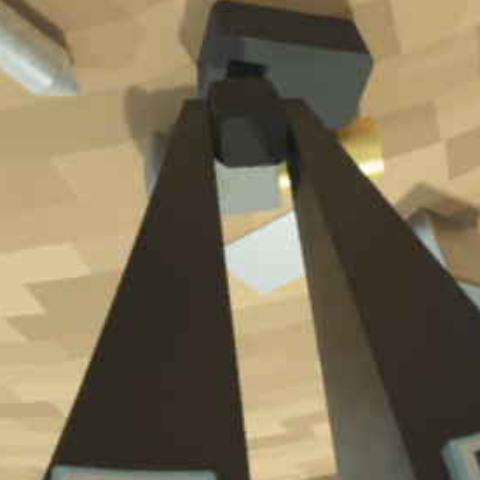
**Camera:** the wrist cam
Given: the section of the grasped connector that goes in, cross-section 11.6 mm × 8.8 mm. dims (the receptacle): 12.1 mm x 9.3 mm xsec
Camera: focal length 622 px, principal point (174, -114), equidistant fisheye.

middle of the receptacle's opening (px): (246, 72)
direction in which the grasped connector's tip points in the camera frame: [0.00, 0.05, 1.00]
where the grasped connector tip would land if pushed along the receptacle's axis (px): (231, 70)
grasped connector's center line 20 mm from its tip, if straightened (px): (240, 133)
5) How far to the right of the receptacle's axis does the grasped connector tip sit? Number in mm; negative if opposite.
-4.3
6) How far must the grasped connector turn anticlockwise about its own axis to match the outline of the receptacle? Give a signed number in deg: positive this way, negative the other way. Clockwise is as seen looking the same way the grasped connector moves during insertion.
-13
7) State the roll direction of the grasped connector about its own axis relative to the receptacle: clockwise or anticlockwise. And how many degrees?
13 degrees anticlockwise
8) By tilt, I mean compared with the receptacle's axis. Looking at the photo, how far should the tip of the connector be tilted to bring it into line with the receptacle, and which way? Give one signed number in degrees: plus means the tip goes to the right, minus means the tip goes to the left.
4°
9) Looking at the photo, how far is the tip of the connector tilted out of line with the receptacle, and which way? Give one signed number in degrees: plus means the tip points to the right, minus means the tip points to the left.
-4°
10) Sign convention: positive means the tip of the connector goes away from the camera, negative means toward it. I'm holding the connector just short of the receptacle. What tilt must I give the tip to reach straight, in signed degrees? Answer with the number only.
-19
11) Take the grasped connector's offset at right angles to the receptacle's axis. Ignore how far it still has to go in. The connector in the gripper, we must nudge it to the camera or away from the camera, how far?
Away from the camera, 1.3 mm.
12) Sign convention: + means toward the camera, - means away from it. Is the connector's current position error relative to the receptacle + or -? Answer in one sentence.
The error is +.
